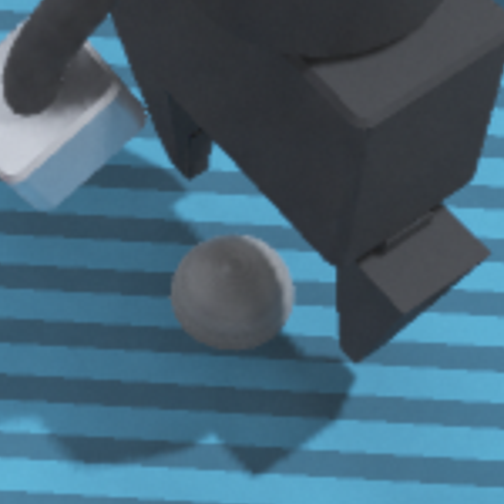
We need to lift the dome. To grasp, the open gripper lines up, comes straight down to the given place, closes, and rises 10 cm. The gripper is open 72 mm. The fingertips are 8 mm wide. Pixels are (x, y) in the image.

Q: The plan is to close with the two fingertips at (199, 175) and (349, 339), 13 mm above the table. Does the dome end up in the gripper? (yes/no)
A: no
